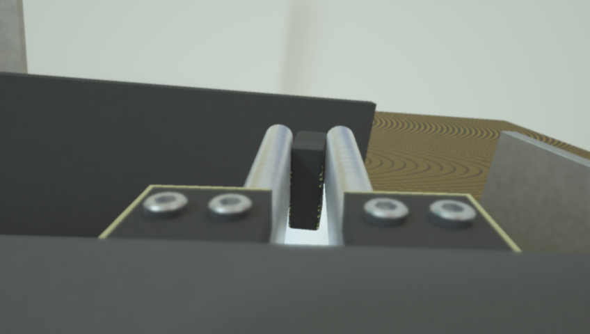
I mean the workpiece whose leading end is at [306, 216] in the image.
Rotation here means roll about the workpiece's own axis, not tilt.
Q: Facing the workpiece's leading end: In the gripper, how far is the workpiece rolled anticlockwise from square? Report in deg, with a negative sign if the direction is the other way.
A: 5
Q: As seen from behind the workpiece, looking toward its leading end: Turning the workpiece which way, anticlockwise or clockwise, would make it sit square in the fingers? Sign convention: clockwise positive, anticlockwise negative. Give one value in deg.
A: -5
